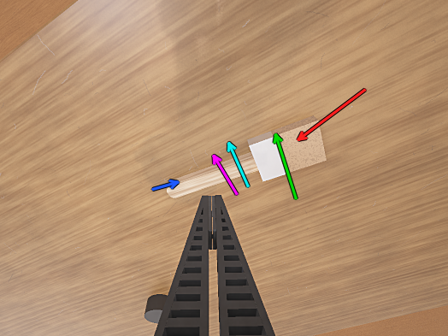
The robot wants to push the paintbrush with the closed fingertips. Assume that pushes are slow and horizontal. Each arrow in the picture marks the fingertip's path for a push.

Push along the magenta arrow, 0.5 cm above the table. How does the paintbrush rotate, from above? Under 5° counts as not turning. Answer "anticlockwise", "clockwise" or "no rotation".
clockwise
